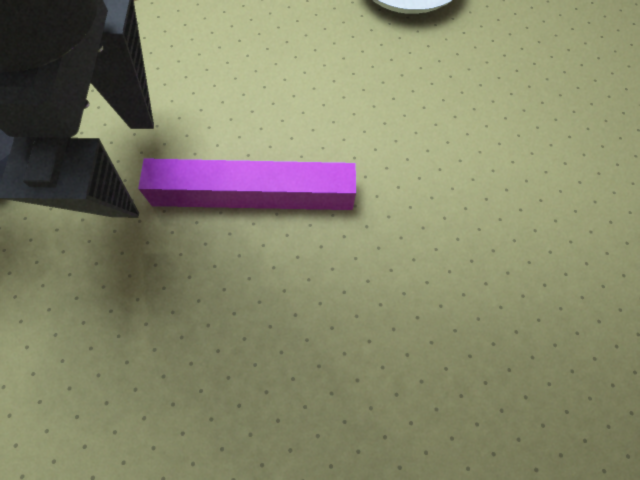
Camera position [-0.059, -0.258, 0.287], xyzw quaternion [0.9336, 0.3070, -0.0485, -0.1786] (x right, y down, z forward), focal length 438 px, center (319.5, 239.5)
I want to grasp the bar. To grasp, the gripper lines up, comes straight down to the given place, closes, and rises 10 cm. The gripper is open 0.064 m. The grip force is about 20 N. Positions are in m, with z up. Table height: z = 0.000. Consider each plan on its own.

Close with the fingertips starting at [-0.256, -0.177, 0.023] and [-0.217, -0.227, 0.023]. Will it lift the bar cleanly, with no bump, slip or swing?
Yes

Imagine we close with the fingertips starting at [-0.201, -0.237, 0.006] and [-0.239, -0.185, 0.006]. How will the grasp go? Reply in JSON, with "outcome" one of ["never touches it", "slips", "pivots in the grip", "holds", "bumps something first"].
{"outcome": "holds"}

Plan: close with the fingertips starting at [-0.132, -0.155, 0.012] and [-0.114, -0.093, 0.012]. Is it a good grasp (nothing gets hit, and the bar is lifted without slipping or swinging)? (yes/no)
no

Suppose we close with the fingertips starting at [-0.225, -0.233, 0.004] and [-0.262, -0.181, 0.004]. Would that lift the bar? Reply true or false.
true

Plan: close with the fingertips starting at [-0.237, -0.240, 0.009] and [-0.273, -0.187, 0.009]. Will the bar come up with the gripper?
No

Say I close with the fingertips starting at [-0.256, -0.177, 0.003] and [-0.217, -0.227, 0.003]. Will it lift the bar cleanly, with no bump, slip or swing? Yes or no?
Yes

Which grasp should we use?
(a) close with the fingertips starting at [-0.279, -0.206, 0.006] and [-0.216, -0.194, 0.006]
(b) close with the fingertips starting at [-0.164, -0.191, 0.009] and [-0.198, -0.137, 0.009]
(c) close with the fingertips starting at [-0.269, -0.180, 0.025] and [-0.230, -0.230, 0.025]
(b)
